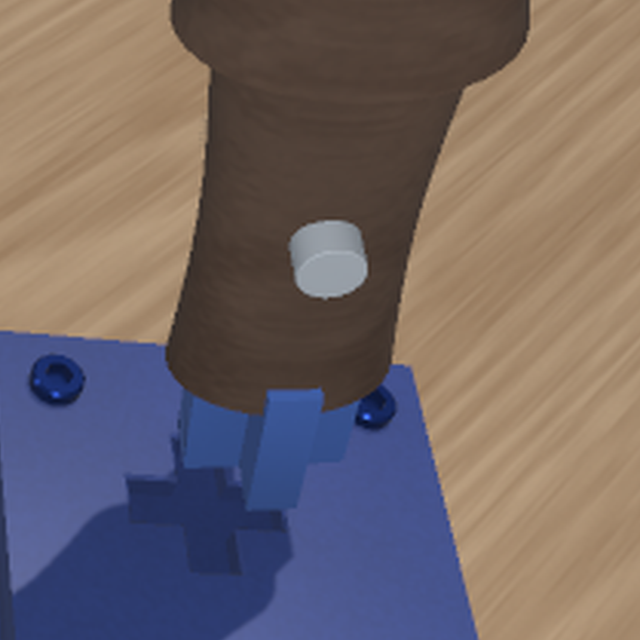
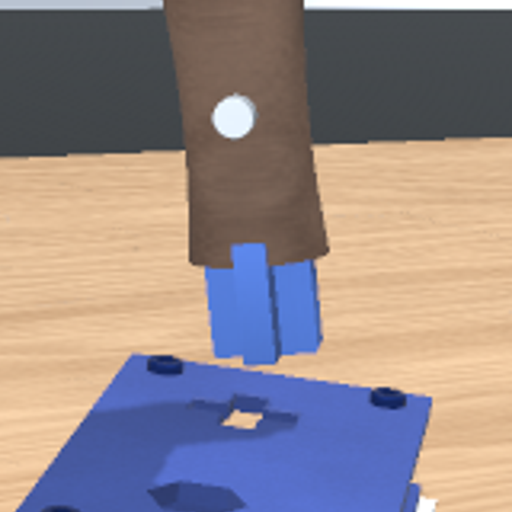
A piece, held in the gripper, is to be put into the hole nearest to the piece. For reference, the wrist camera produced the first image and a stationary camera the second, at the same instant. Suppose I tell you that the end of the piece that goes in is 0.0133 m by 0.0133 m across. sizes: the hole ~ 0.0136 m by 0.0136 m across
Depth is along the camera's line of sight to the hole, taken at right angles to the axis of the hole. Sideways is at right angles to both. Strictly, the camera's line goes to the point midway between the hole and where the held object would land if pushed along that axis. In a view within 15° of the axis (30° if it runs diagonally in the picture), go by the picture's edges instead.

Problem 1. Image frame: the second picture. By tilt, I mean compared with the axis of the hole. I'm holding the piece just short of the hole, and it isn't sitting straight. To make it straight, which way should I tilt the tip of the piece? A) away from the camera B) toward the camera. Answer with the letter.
A
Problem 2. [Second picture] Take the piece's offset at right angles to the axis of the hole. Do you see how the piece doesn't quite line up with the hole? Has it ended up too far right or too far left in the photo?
It's ended up too far right.
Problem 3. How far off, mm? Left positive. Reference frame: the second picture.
-2 mm
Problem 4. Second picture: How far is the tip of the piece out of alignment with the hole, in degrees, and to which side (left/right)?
12 degrees, right
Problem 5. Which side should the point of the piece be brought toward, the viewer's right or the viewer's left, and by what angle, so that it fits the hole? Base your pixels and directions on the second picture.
The viewer's left, 12°
